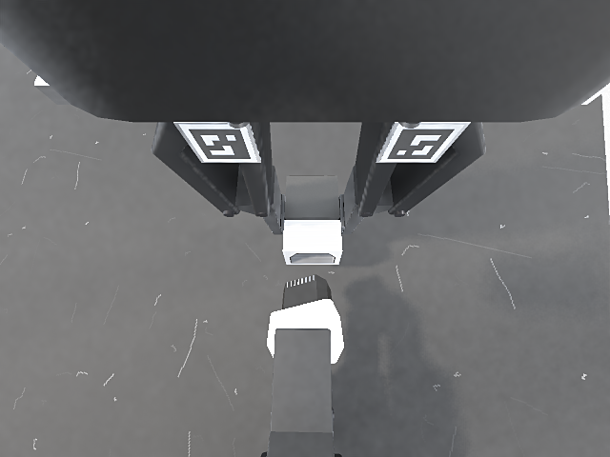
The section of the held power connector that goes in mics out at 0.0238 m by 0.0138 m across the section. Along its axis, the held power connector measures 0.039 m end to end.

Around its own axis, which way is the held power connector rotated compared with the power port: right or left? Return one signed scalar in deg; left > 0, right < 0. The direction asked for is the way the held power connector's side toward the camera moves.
19
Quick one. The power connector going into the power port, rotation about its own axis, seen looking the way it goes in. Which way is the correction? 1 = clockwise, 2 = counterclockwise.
1
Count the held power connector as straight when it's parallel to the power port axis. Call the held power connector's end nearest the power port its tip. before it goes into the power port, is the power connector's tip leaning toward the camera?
no
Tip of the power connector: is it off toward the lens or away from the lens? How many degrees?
Away from the lens, 29°
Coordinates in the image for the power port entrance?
(312, 258)
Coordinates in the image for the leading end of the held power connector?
(305, 287)
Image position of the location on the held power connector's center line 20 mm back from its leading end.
(305, 319)
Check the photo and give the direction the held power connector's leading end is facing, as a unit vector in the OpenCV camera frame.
[-0.01, -0.56, 0.83]
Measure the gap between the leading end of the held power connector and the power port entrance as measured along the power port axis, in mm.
16.8 mm
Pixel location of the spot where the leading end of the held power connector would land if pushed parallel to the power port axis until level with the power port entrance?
(305, 257)
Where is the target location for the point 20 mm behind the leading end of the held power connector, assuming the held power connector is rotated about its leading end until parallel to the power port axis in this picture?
(305, 327)
